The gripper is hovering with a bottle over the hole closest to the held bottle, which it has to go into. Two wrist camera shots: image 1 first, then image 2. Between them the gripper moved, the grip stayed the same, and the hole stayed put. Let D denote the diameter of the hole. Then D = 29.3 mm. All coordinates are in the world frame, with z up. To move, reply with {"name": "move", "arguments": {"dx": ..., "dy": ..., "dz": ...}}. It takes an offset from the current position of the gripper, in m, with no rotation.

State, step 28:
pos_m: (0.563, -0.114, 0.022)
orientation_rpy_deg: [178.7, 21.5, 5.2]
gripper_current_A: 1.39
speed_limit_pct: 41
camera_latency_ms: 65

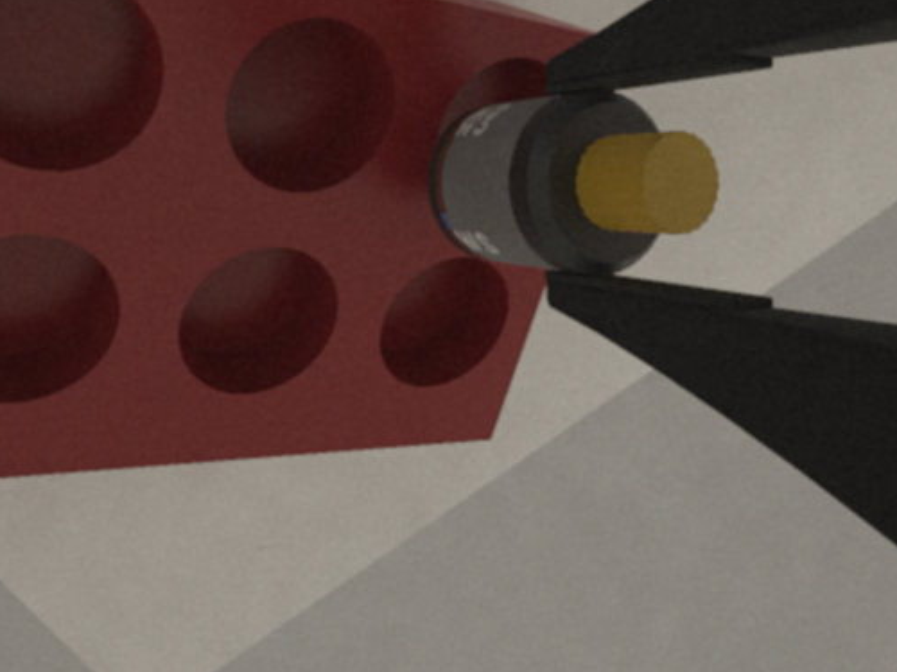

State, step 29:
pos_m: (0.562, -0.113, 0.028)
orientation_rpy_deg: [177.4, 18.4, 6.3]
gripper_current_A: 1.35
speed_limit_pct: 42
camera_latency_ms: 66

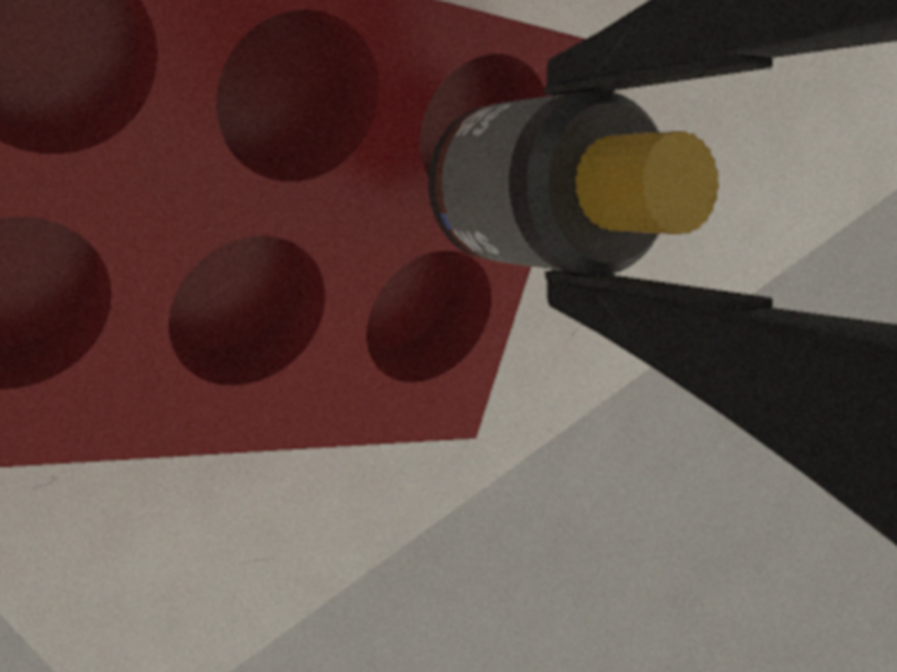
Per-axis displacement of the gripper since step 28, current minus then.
(-0.001, 0.001, 0.006)
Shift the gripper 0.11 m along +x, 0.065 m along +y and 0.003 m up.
{"name": "move", "arguments": {"dx": 0.110, "dy": 0.065, "dz": 0.003}}
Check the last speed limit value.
42%
